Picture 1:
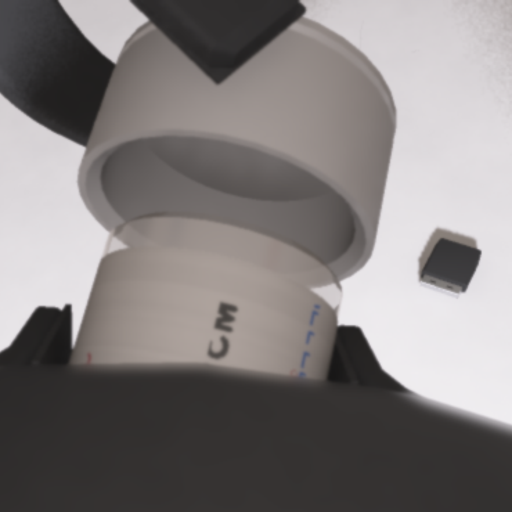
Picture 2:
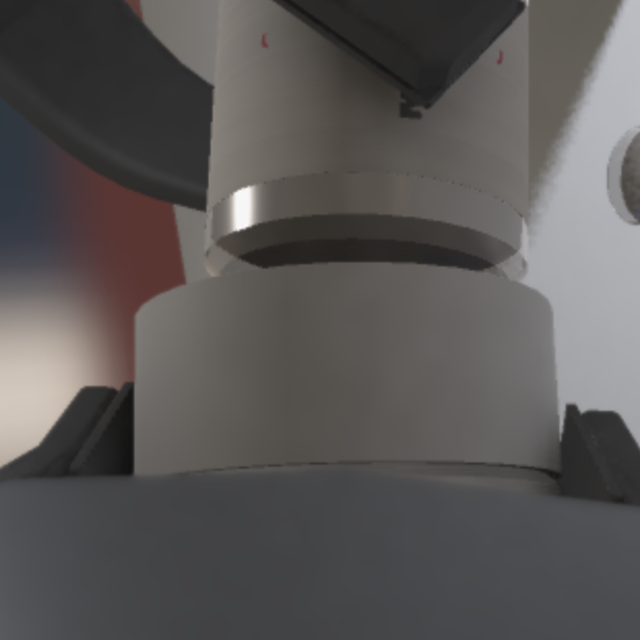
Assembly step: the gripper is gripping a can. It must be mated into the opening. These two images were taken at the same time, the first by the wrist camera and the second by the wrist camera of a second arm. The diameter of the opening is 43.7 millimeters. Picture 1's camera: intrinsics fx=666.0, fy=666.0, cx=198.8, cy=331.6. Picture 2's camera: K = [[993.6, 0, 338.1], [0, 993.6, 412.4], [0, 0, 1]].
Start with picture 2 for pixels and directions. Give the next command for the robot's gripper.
Swing the can's back end 3.4° left, pivoting on its leading end. Shift the can 3 mm left and 2 mm toward the camera. Then guide it straight in.
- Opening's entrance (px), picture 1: [222, 225]
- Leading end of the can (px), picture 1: [225, 263]
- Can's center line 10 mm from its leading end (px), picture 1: [211, 318]
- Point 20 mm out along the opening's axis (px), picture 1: [193, 334]
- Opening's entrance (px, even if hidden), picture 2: [343, 325]
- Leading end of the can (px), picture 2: [364, 287]
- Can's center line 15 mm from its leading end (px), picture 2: [368, 175]
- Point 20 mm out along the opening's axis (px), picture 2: [339, 171]
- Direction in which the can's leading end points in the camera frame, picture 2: [-0.04, 0.99, -0.17]
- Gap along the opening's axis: 5 mm
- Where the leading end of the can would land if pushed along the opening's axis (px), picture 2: [365, 329]
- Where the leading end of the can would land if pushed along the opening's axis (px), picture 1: [232, 235]
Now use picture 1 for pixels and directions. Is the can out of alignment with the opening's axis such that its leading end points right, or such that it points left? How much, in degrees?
0.4° left
